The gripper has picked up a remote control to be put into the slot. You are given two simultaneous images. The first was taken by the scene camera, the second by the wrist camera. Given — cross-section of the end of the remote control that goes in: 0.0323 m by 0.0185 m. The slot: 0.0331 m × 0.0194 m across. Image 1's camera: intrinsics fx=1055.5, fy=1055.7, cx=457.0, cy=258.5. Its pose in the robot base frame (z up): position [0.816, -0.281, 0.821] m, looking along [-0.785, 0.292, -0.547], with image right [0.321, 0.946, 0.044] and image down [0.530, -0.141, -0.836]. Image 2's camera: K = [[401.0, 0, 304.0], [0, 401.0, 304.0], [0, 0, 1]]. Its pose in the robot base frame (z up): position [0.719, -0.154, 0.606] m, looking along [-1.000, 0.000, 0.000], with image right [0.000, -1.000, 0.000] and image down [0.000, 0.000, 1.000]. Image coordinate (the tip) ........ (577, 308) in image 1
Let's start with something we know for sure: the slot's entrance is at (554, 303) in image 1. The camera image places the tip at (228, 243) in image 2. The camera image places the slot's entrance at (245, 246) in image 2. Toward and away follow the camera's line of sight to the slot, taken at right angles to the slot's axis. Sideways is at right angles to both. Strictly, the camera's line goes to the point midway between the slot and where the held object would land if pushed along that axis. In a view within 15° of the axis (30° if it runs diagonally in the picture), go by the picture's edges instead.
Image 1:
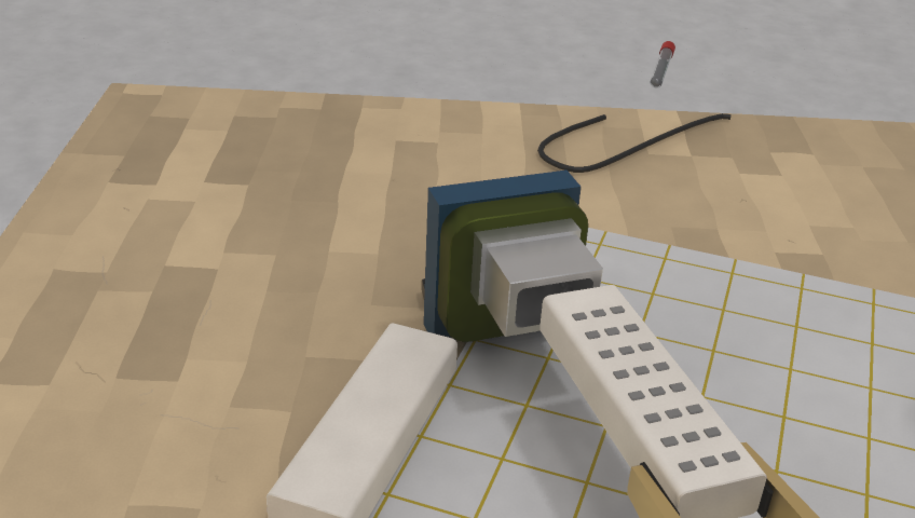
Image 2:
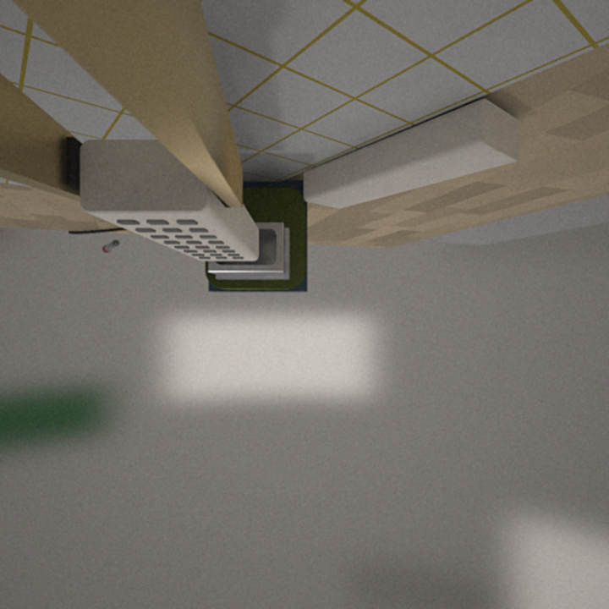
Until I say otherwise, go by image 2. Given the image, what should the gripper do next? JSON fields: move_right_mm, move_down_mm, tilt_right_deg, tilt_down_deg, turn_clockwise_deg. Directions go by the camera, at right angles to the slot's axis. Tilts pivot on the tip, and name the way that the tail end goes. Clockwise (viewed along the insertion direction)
{"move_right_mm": 8.6, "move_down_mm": 1.2, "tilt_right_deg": 0, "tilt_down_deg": 0, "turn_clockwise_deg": 0}

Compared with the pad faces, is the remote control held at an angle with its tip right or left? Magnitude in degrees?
0.0°
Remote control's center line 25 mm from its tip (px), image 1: (604, 345)
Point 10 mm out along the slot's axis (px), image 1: (564, 317)
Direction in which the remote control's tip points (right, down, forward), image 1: [-0.32, -0.53, 0.78]
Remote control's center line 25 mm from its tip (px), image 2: (217, 235)
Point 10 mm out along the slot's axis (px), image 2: (242, 244)
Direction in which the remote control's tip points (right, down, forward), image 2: [0.00, 0.00, 1.00]
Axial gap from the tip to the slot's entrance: 4.2 mm
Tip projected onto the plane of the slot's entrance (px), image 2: (229, 244)
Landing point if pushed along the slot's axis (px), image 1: (573, 302)
